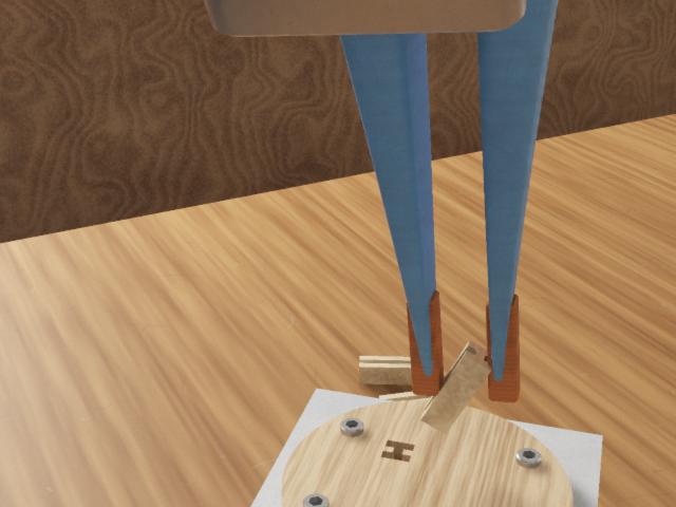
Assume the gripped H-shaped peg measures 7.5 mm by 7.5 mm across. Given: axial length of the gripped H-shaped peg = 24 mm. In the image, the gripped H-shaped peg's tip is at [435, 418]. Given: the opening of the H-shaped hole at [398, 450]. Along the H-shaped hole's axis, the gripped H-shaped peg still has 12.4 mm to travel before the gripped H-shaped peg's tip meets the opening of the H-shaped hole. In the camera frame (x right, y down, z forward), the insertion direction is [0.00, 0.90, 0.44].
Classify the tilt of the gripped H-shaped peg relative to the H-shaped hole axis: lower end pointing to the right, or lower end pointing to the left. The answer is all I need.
left

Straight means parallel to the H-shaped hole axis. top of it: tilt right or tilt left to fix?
left

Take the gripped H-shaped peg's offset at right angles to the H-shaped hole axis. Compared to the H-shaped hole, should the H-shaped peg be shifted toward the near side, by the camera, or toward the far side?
Toward the far side, 1.7 mm.

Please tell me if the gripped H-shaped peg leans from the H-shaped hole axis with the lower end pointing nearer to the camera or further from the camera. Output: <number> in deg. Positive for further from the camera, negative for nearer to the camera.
6.3

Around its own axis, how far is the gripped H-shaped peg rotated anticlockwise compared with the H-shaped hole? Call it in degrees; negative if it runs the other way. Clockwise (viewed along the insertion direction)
0.0

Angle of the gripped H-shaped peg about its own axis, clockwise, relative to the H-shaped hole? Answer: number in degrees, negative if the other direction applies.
0.0
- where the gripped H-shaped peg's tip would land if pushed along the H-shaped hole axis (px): [434, 457]
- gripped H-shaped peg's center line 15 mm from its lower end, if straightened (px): [438, 370]
